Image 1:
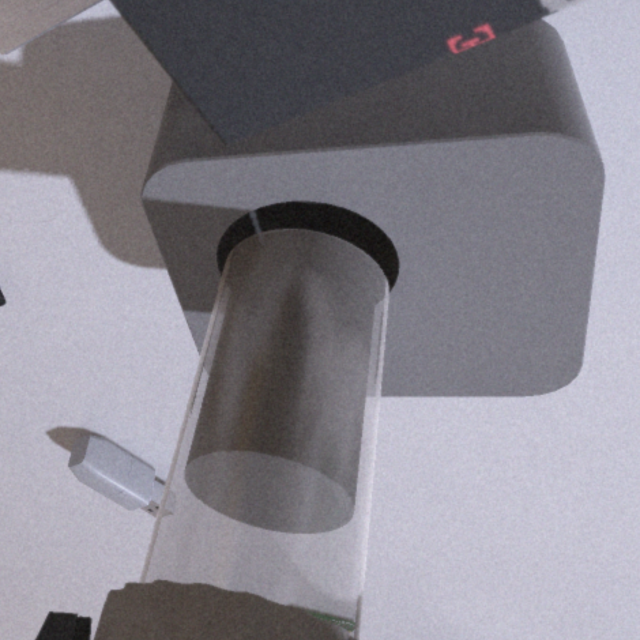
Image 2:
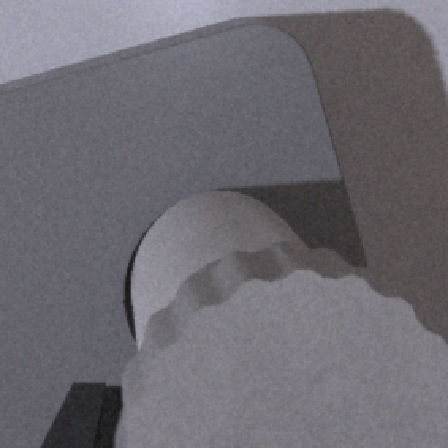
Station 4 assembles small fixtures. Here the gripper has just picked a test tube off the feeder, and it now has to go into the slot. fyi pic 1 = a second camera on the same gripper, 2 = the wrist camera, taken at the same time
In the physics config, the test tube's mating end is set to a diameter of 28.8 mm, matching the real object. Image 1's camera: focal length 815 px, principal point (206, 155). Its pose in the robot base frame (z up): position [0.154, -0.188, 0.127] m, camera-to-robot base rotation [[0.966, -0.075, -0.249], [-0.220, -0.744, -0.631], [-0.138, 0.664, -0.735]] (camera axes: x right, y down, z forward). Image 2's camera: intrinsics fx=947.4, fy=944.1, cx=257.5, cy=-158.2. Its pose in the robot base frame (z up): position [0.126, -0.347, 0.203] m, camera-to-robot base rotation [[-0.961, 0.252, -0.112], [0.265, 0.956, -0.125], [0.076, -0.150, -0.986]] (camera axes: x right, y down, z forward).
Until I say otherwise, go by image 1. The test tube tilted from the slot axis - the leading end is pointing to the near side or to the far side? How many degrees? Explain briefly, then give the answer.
If it were straight, the test tube would be seen about 50° from end-on
It's seen about 52° from end-on
Its back end leans 52 - 50 = 2° to the far side, so its leading end points to the near side
Final answer: 2° to the near side
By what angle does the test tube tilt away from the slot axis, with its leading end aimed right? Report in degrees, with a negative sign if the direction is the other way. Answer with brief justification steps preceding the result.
Leading end at (305, 279)
50 mm back along its center line: (253, 575)
If it were straight, that would be at (287, 576)
The difference has a component of 34.5 px left
At about 7.64 px/mm, that's 34.5 / 7.64 = 4.5 mm
Its back end leans asin(4.5 / 50) = 5° that way, so its leading end points right
Final answer: 5
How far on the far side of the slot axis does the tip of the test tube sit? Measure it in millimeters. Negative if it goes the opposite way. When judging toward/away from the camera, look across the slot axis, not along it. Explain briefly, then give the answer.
Image 1: leading end at (305, 279), slot at (306, 265)
Image 2: leading end at (217, 279), slot at (218, 290)
Let g be the gap along the axis, d the offset away from image 1's camera, and s the offset to the right in image 1
s ≈ 0.1 mm
In image 1 it looks 2.5 mm out along the axis: 0.76 g + 0.65 d = 2.5
In image 2 it looks -1.7 mm out along the axis: 0.29 g - 0.96 d - 0.03 s = -1.7
Solving: g = 1.4 mm, d = 2.2 mm
Final answer: 2.2
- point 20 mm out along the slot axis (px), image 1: (300, 362)
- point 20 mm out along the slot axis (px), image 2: (222, 333)
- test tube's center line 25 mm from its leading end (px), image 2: (238, 324)
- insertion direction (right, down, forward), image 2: [-0.08, 0.15, 0.99]
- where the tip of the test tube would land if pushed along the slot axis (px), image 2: (216, 276)
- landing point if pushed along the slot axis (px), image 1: (306, 273)
